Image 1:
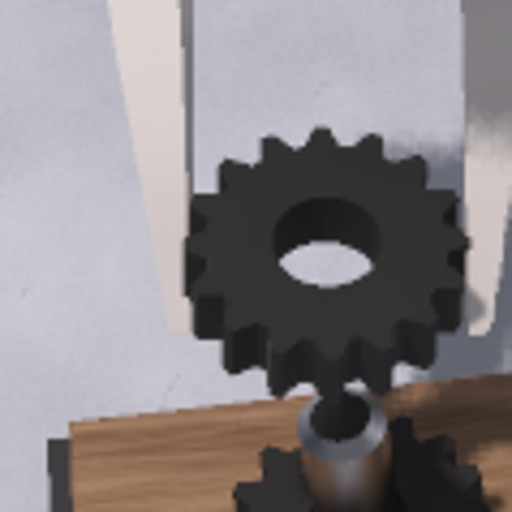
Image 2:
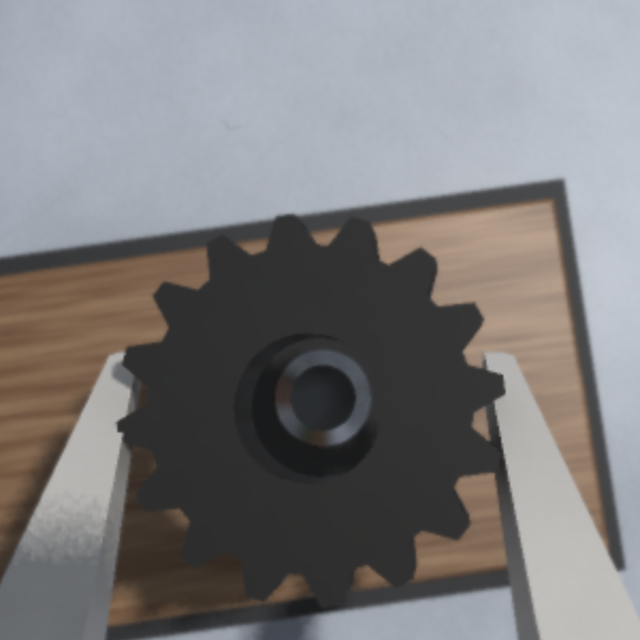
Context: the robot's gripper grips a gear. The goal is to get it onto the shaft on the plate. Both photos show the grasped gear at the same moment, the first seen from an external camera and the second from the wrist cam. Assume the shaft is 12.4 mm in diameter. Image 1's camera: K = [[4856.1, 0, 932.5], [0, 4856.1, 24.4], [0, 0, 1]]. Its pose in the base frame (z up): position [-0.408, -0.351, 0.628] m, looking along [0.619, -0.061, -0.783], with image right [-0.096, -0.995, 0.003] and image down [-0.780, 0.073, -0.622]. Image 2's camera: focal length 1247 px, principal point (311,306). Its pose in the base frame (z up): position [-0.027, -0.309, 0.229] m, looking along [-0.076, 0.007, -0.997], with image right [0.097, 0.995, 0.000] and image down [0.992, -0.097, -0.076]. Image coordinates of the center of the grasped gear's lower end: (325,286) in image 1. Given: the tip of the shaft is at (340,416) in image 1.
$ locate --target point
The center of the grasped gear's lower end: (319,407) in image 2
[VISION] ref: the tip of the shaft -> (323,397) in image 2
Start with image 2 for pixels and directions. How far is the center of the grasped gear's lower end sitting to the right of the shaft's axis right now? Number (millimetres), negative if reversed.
-0.6

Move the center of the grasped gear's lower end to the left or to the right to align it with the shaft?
right

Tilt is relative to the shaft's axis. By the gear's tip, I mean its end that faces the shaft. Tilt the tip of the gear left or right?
Left

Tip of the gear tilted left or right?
Right

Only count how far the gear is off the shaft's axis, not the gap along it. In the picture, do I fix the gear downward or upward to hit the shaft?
Fix it upward in the picture.

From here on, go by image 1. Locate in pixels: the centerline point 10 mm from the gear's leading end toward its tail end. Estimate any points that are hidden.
(326,242)

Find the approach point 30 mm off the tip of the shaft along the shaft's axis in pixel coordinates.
(319,291)

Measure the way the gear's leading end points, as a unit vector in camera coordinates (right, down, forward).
[-0.12, 0.62, 0.78]

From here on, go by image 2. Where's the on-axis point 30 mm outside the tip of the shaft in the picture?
(325,396)

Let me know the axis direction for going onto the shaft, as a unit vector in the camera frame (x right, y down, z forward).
[0.00, 0.08, 1.00]

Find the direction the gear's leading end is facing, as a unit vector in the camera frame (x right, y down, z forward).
[0.12, 0.07, 0.99]

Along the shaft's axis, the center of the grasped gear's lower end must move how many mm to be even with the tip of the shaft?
29.6 mm

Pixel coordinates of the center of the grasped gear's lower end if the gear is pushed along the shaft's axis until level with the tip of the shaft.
(318,406)

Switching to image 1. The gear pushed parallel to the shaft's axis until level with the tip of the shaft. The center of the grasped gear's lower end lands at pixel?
(345,410)
